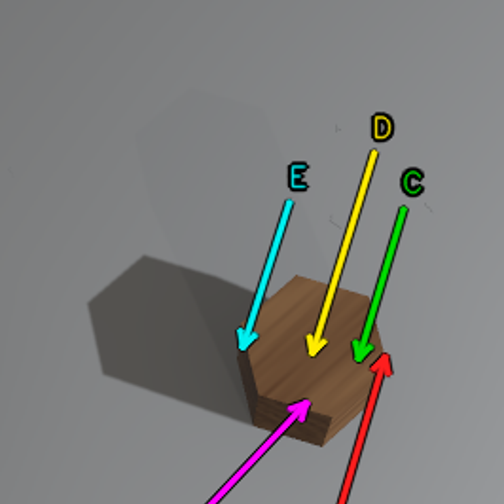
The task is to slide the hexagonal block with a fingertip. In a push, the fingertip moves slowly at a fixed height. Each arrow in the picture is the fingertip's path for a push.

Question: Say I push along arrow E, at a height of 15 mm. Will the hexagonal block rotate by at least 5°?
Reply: Yes.
